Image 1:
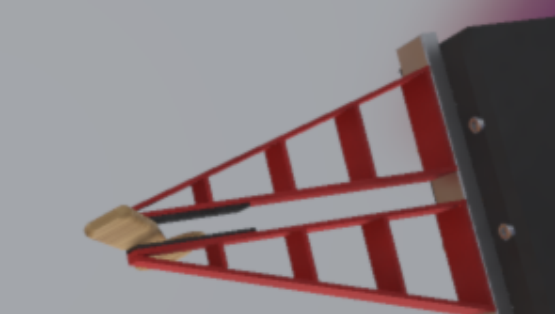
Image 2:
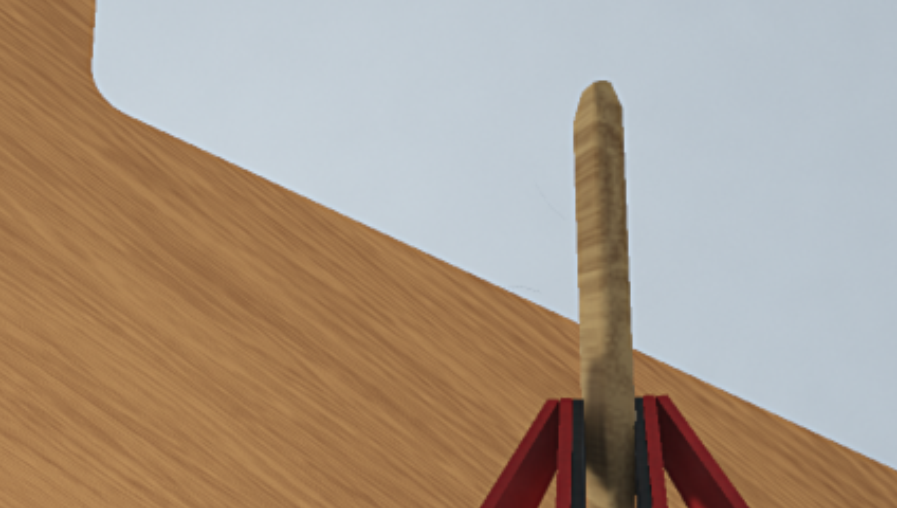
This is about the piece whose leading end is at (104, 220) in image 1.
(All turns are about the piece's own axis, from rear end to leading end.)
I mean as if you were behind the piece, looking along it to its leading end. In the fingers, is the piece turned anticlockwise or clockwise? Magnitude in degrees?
16° clockwise
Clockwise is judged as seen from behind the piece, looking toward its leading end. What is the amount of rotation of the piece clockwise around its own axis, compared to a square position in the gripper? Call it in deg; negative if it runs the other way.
16
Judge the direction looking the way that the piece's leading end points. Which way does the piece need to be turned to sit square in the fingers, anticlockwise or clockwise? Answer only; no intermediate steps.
anticlockwise
